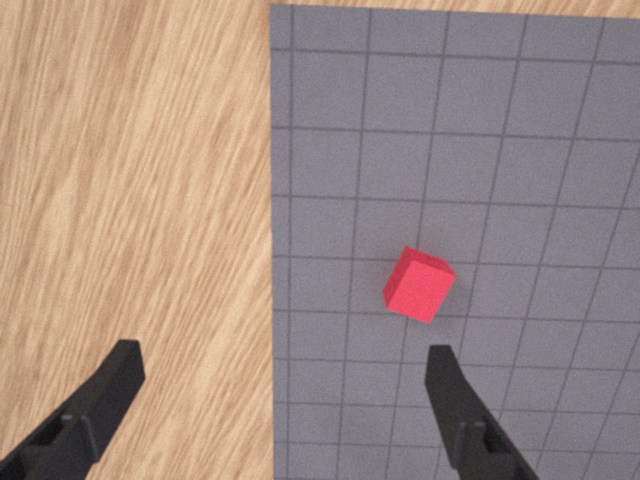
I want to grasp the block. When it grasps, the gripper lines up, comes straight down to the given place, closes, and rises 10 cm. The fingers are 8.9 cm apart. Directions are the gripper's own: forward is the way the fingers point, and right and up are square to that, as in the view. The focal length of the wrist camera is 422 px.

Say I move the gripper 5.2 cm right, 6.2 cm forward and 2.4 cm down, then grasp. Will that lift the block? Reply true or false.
false

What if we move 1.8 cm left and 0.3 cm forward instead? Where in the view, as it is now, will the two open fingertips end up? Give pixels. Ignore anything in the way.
(92, 352) and (368, 356)

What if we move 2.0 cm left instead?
(79, 358) and (361, 363)

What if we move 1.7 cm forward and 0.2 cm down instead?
(162, 332) and (414, 336)

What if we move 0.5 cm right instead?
(160, 359) and (442, 364)

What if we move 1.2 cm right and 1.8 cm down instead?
(186, 403) and (455, 408)

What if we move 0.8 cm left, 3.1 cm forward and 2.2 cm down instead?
(161, 353) and (382, 357)

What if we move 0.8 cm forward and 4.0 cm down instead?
(167, 434) and (409, 438)
